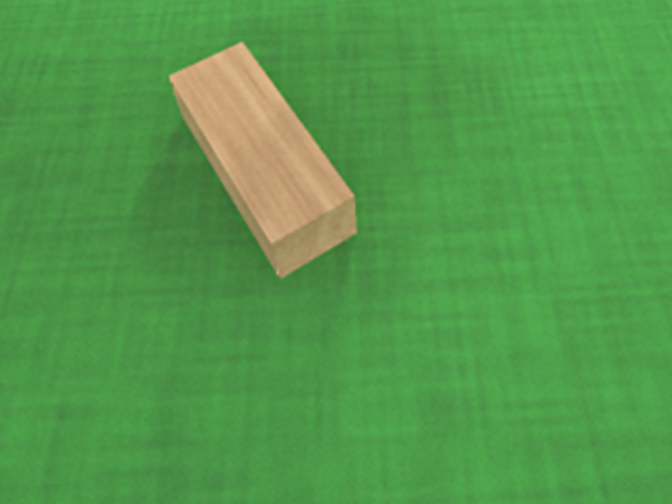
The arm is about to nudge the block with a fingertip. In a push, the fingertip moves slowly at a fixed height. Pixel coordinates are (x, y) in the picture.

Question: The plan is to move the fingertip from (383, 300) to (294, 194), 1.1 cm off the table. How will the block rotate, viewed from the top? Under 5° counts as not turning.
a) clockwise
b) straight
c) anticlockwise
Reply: b
